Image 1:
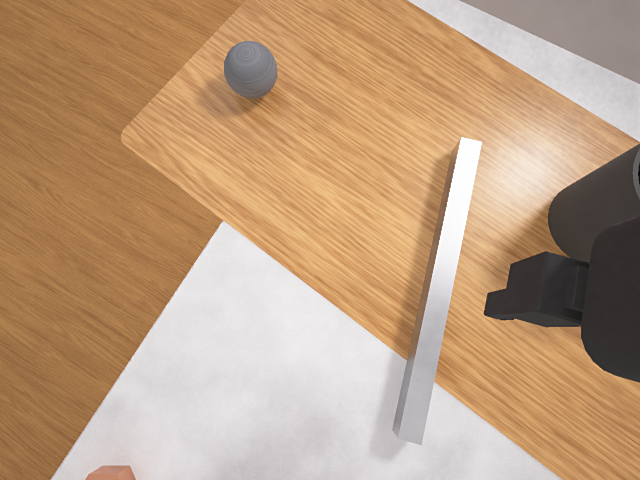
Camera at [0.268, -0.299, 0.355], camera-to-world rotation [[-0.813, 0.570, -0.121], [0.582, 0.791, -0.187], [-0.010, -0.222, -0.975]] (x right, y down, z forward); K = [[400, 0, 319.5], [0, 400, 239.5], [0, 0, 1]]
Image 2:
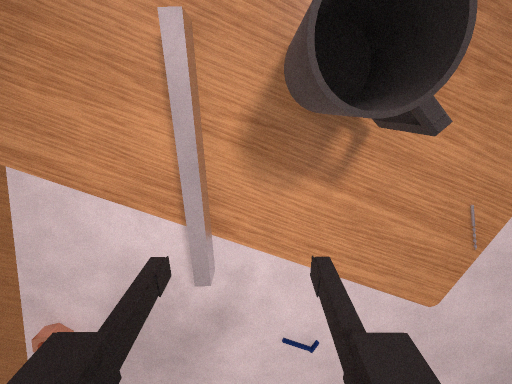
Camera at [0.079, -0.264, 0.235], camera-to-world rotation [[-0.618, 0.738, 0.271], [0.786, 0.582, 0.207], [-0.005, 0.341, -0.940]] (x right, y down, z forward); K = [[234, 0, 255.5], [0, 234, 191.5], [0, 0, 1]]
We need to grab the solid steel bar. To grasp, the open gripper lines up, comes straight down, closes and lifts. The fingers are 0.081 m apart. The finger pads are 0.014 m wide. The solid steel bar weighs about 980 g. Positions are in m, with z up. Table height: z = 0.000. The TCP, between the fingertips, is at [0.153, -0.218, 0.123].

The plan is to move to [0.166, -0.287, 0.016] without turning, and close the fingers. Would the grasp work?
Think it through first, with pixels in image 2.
Open fingertips: [140, 167] and [224, 167]
Their height above the table: 0.016 m
Way in: clear.
The fingers overlap it by 0.011 m from their tips.
Width at the pads: 0.017 m
Once gripped, the pads press on it head-on.
Weight: about 980 g
Center of mass: [193, 171], 0.004 m horizontally from the middle of where it's gripped
The pads can hold that.
Answer: Yes

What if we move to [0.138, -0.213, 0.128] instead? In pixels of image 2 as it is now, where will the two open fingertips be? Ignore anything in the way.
[189, 259] and [339, 259]

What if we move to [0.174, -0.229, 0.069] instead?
[168, 233] and [268, 233]

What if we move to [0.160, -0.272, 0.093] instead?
[109, 201] and [232, 201]

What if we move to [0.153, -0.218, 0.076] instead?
[191, 226] and [297, 226]
